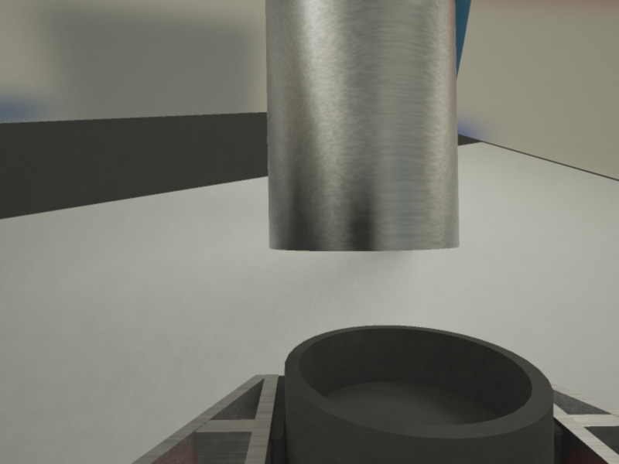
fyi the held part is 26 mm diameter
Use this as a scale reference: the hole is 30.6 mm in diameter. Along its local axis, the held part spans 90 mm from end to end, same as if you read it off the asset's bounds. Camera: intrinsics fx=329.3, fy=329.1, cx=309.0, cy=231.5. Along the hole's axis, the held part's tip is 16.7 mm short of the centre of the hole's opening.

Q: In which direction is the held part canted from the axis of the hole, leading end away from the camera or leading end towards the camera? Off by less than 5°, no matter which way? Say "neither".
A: neither
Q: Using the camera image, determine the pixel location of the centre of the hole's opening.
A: (404, 361)
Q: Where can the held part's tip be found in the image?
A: (360, 246)
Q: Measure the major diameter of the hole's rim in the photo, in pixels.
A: 234 px
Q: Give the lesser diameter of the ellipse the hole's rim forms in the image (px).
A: 93 px
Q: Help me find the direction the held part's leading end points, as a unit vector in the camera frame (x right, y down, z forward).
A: [0.02, 1.00, 0.00]
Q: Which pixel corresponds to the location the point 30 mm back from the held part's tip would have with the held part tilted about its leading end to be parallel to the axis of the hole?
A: (356, 35)
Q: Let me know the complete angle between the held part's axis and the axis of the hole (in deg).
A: 1°
